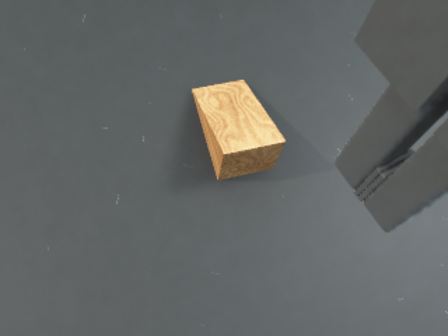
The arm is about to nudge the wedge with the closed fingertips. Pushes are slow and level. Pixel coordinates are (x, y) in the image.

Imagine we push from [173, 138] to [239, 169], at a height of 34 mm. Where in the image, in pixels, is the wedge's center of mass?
[237, 132]

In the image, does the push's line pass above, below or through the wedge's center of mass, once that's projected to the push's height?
Below it

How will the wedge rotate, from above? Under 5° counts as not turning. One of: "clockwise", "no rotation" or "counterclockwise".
counterclockwise
